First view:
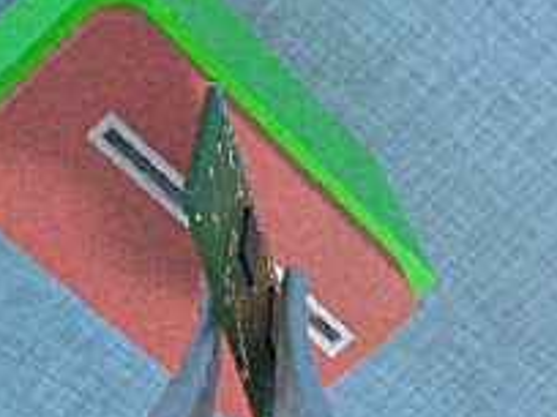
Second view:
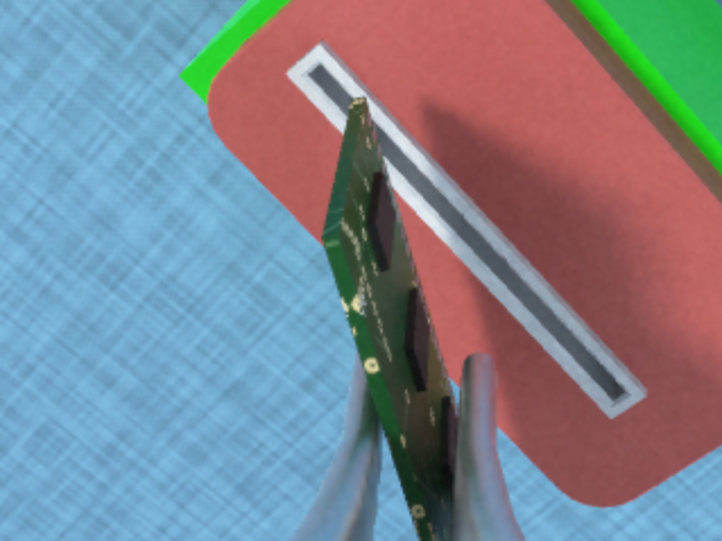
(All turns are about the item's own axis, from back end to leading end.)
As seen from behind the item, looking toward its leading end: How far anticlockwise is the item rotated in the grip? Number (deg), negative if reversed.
19
